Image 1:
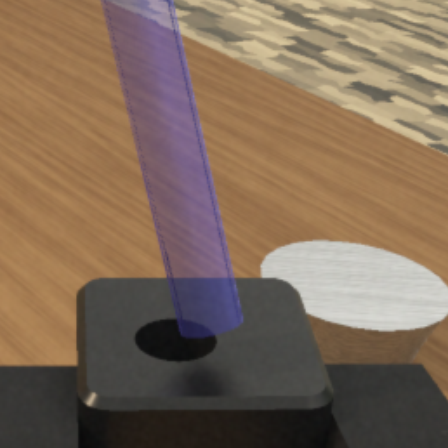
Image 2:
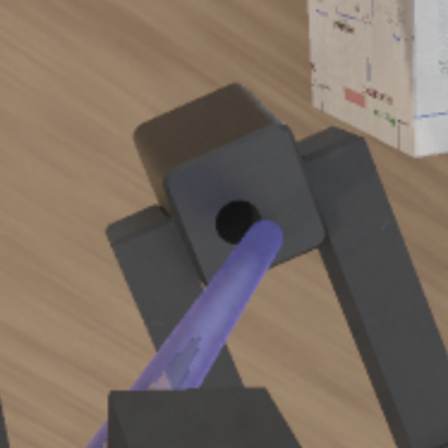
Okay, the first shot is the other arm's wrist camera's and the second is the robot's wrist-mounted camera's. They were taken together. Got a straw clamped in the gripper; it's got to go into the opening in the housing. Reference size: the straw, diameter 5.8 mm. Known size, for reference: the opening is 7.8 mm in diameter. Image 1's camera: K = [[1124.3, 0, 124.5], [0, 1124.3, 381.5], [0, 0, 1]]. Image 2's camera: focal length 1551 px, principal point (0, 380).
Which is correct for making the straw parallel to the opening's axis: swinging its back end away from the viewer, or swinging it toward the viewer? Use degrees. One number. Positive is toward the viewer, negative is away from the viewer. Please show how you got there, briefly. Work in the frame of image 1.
If it were straight, the straw would be seen about 59° from end-on
It's seen about 74° from end-on
Its back end leans 74 - 59 = 15° away from the viewer, so its tip points toward the viewer
Answer: +15
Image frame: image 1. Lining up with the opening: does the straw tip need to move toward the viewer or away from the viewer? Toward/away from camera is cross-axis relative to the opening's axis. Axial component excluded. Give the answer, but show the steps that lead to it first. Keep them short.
Image 1: tip at (211, 326), opening at (175, 339)
Image 2: tip at (265, 237), opening at (238, 222)
Let g be the gap along the axis, d the offset away from image 1's camera, and s the offset to the right in image 1
s ≈ 3.3 mm
In image 1 it looks 1.4 mm out along the axis: 0.85 g + 0.52 d - 0.01 s = 1.4
In image 2 it looks 4.8 mm out along the axis: 0.36 g - 0.87 d + 0.34 s = 4.8
Solving: g = 3.4 mm, d = -2.8 mm
Answer: Away
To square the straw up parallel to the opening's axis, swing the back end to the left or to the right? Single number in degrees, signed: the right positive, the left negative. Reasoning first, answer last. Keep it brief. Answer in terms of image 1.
Tip at (211, 326)
20 mm back along its center line: (161, 107)
If it were straight, that would be at (227, 114)
The difference has a component of 66.9 px to the left
At about 12.01 px/mm, that's 66.9 / 12.01 = 5.6 mm
Its back end leans asin(5.6 / 20) = 16° that way, so its tip points to the right
Answer: +16
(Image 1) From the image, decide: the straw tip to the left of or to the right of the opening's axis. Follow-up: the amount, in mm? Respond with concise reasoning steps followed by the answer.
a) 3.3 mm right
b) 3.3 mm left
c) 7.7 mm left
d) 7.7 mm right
Tip at (211, 326), opening at (175, 339)
Gap along the axis ≈ 3.4 mm
Pushed straight in, it lands at (209, 357)
Its miss has a component of 34.9 px to the right
Scale that way ≈ 10.68 px/mm
Offset = 34.9 / 10.68 = 3.3 mm
Answer: a
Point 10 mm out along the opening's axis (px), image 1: (180, 244)
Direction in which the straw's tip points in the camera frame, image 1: [0.24, 0.92, 0.31]
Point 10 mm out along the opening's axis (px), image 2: (251, 240)
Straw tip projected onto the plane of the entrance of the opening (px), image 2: (260, 231)
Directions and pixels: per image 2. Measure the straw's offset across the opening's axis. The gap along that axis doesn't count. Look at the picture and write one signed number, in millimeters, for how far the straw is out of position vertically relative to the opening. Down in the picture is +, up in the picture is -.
+1.8 mm
